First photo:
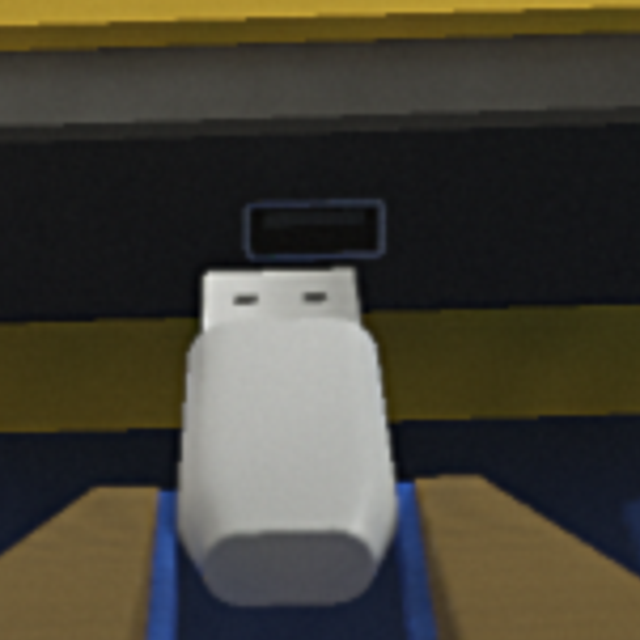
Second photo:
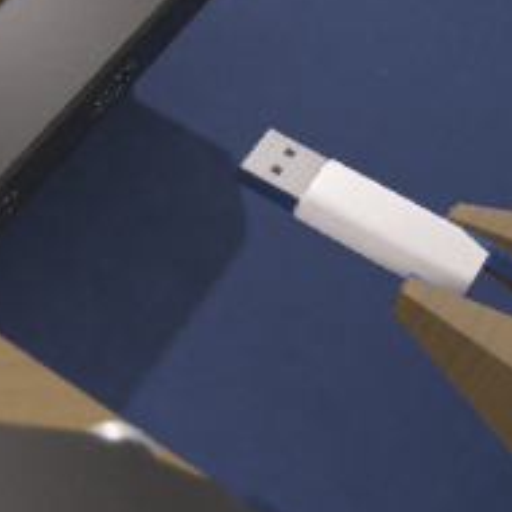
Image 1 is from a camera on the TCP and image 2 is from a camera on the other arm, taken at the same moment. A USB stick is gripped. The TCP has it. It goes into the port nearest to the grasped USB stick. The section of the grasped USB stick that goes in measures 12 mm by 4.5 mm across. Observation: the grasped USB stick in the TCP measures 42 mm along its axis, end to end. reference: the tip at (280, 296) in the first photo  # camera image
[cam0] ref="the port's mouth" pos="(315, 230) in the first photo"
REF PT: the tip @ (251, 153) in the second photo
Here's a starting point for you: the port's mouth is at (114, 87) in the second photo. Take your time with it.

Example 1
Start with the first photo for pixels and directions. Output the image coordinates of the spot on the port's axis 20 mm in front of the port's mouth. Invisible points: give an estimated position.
(321, 314)
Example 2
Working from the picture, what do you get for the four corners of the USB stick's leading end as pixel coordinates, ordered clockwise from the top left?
(204, 272), (354, 268), (355, 319), (207, 324)
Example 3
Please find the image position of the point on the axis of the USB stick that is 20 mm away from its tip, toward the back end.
(284, 406)
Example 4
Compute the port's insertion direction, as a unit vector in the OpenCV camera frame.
[-0.01, -0.39, 0.92]
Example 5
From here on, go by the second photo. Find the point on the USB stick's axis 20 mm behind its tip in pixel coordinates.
(353, 209)
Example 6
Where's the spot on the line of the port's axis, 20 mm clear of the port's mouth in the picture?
(205, 137)
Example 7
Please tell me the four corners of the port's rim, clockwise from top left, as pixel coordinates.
(133, 61), (128, 78), (96, 113), (101, 96)
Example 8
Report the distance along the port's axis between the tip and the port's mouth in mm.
29.5 mm
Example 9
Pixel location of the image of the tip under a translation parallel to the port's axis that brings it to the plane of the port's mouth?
(111, 77)
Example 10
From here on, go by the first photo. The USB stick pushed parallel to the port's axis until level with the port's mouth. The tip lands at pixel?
(276, 173)
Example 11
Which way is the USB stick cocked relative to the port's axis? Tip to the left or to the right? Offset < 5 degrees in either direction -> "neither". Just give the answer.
neither
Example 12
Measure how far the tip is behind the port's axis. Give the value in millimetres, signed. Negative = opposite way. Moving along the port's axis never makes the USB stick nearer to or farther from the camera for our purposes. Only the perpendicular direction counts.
-5.9
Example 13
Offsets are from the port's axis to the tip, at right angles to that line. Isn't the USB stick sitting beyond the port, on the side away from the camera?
No
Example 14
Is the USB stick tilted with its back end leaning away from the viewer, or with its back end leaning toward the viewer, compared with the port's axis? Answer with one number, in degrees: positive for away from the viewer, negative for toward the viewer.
0
